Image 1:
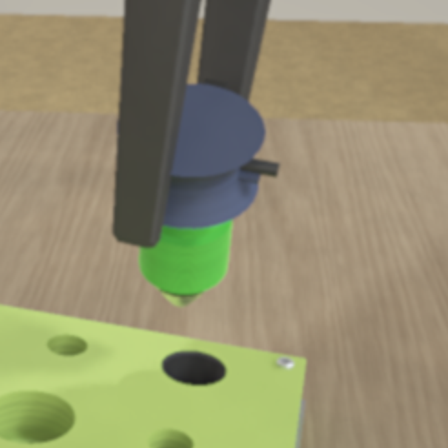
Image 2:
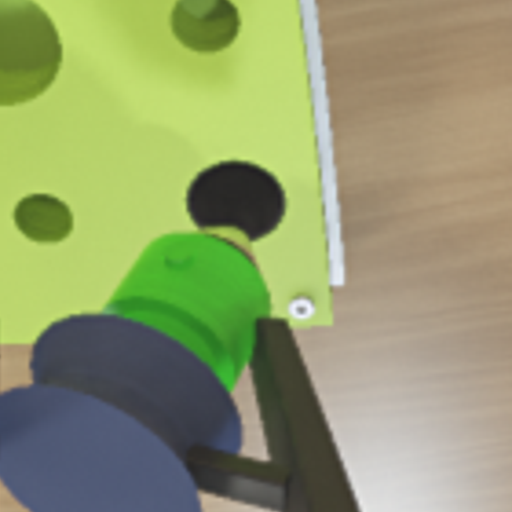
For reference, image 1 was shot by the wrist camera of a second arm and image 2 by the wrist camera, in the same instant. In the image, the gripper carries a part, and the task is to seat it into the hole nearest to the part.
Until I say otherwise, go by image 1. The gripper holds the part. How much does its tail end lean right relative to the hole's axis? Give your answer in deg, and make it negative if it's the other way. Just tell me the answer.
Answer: -2
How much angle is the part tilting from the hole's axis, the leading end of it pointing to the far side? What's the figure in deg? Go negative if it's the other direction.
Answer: 18
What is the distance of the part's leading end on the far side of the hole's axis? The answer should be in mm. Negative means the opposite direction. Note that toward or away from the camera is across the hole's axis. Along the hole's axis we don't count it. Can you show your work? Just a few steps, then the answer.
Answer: Image 1: leading end at [181, 297], hole at [193, 367]
Image 2: leading end at [232, 242], hole at [236, 202]
Let g be the gap along the axis, d the offset away from image 1's camera, and s the offset to the right in image 1
s ≈ -5.6 mm
In image 1 it looks 17.3 mm out along the axis: 0.85 g + 0.53 d + 0.01 s = 17.3
In image 2 it looks -0.1 mm across the axis (right is positive): 0.96 d + 0.29 s = -0.1
Solving: g = 19.4 mm, d = 1.6 mm
Final answer: 1.6
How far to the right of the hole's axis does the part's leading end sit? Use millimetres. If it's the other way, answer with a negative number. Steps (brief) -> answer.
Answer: Leading end at [181, 297], hole at [193, 367]
Gap along the axis ≈ 19.5 mm
Pushed straight in, it lands at [173, 362]
Its miss has a component of 20.8 px left
Scale that way ≈ 3.73 px/mm
Offset = 20.8 / 3.73 = 5.6 mm
Final answer: -5.6
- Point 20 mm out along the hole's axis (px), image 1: [202, 301]
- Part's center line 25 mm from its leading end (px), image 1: [185, 222]
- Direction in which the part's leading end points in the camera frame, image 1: [-0.01, 0.57, 0.82]
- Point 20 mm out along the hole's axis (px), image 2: [230, 274]
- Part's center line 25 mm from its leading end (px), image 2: [169, 345]
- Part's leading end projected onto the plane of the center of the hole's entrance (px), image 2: [237, 175]
